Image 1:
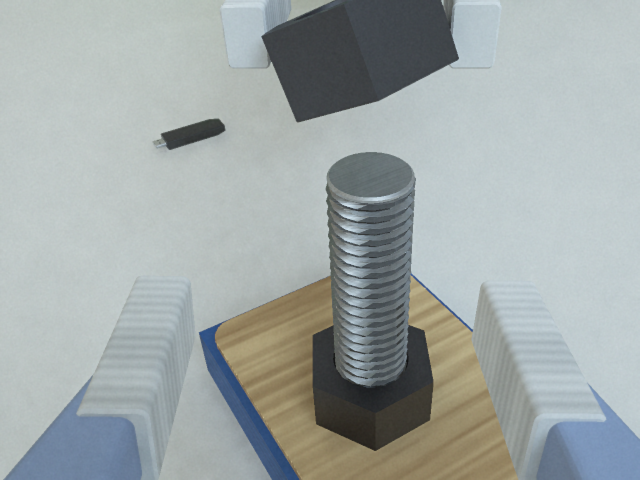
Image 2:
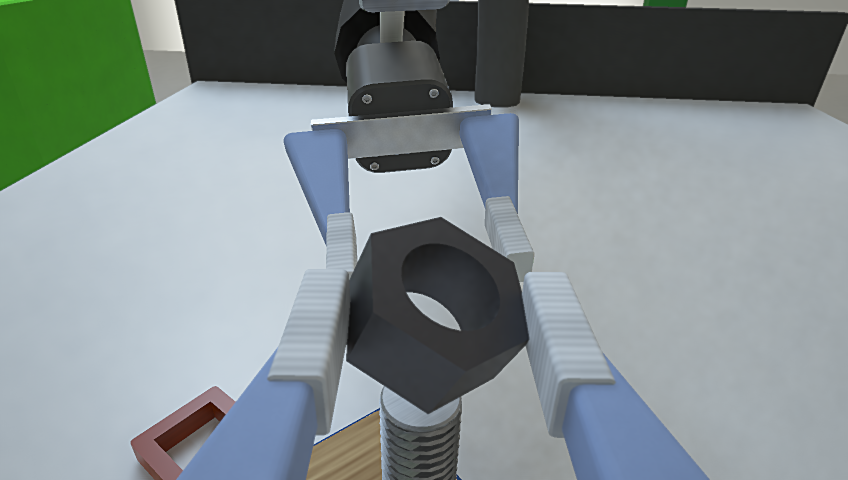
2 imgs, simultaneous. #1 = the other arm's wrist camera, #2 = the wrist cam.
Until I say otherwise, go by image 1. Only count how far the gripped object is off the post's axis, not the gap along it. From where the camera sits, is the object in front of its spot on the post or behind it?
behind

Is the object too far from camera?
Yes

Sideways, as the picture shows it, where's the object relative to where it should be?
Too far right

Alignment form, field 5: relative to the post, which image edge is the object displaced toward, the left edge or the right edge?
Right edge

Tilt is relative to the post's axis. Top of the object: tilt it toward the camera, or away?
Toward

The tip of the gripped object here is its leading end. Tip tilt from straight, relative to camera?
15.4° toward the camera.

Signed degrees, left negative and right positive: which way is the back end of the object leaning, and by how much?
-20.0°

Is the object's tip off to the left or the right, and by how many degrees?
The right, 20.0°
